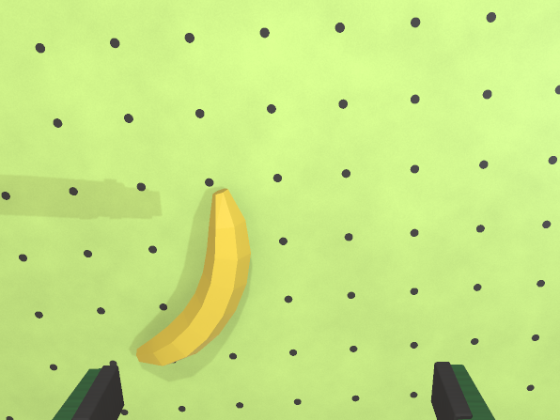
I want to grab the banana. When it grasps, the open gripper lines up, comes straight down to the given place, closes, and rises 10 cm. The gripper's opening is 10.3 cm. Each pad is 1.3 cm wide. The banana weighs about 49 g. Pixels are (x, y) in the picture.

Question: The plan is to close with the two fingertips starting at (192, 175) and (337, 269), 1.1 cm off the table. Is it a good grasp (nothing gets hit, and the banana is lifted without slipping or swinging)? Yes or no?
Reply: No
